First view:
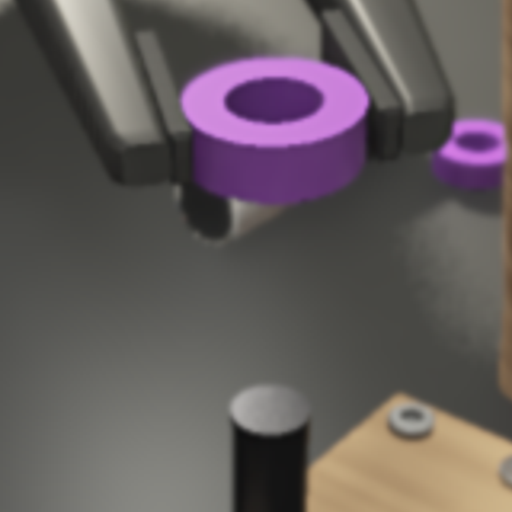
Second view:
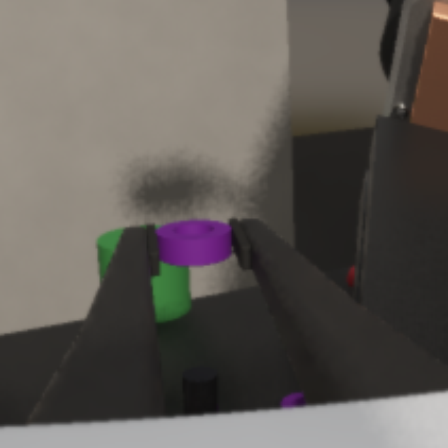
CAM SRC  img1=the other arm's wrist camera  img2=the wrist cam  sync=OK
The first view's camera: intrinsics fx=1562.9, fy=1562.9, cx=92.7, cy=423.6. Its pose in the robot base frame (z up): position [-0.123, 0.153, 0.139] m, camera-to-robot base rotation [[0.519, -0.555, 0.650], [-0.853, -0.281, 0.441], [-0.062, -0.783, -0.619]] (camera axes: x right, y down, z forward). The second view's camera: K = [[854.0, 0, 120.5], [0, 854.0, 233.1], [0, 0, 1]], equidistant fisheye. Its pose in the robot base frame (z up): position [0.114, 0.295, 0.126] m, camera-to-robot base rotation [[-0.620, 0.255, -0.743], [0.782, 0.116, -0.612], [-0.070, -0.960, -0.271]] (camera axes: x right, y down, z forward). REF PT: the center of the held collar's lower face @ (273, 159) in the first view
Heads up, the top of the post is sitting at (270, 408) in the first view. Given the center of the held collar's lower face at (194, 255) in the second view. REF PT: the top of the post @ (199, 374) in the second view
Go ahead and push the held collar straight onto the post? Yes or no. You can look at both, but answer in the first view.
Yes. It's lined up and straight, so push it straight on.
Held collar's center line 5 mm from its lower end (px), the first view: (273, 104)
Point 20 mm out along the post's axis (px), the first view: (272, 223)
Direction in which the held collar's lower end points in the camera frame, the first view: [0.06, 0.78, 0.63]
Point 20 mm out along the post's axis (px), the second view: (196, 284)
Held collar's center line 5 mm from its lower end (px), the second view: (193, 231)
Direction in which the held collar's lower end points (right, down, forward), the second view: [0.07, 0.96, 0.26]
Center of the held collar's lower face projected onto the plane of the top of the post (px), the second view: (199, 374)
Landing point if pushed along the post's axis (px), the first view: (270, 408)
